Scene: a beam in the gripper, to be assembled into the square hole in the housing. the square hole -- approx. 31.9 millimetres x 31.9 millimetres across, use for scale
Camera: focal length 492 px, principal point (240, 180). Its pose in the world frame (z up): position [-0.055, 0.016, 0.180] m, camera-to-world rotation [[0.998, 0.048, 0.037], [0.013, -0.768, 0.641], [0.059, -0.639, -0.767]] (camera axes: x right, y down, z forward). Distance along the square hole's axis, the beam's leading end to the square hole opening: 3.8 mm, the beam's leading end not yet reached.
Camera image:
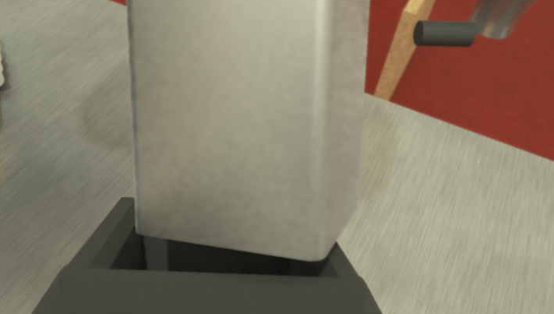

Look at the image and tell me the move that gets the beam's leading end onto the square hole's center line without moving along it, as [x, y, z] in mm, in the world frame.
[-6.5, 2.4, -1.8]

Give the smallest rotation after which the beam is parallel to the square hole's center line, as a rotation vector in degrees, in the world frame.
[0, 2, -2]

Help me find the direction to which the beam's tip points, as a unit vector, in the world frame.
[0.05, -0.61, -0.79]

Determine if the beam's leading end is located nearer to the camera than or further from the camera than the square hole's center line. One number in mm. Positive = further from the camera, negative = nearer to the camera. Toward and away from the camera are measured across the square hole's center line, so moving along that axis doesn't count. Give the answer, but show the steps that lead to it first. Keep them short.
Tip at (255, 218), square hole at (216, 232)
Gap along the axis ≈ 3.8 mm
Pushed straight in, it lands at (254, 239)
Its miss has a component of 5.2 px nearer to the camera
Scale that way ≈ 1.88 px/mm
Offset = 5.2 / 1.88 = 2.8 mm
Answer: -2.8

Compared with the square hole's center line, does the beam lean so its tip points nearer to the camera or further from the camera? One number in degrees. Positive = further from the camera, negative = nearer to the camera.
0

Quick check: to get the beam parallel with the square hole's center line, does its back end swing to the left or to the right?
Right

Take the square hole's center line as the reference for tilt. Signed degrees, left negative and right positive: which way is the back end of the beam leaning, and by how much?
-3°

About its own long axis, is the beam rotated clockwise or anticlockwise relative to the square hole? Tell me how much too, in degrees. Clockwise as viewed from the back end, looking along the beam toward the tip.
24° clockwise

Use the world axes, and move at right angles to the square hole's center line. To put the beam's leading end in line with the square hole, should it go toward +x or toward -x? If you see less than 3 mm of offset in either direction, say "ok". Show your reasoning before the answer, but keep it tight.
Move to the right ≈ -6.6 mm, along [1.00, -0.03, 0.02]
Move further from the camera ≈ 2.8 mm, along [0.03, 0.79, -0.61]
x: -6.6 × 1.0 + 2.8 × 0.03 = -6.5 mm
Answer: -x

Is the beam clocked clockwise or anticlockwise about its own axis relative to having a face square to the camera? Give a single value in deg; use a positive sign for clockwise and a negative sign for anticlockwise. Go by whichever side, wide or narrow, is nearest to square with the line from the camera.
20

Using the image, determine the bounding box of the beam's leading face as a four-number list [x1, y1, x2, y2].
[130, 190, 358, 262]

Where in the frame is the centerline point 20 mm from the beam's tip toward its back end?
(257, 99)

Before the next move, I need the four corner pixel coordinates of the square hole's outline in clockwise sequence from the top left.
(141, 204), (293, 210), (323, 271), (104, 263)

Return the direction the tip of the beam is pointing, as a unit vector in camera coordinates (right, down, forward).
[-0.01, 0.98, 0.22]

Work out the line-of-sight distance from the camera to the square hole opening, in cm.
8.8 cm
